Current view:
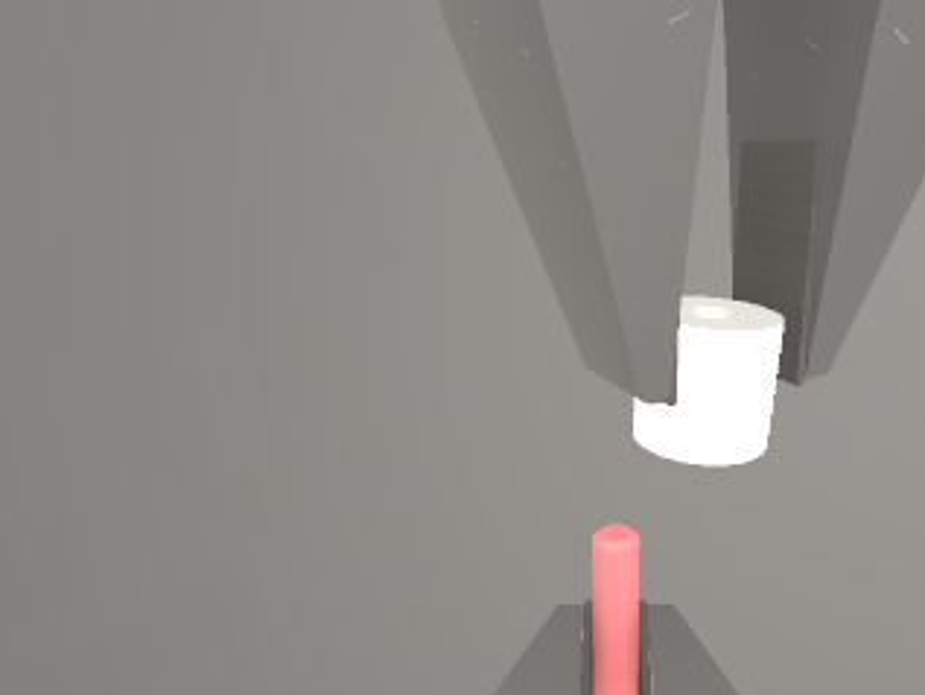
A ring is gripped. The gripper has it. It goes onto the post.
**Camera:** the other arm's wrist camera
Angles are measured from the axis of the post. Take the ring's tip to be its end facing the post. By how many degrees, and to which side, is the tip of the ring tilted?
4° to the left

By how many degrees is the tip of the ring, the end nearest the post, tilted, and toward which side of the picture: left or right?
4° to the left
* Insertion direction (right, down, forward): [0.00, 0.94, 0.33]
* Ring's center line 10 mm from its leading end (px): (707, 366)
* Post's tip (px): (615, 532)
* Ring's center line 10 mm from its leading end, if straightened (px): (701, 365)
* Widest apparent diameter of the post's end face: 34 px
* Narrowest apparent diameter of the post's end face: 17 px
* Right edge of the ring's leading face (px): (765, 444)
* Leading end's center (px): (699, 438)
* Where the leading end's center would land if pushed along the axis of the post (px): (696, 519)

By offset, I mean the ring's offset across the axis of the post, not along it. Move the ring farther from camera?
No
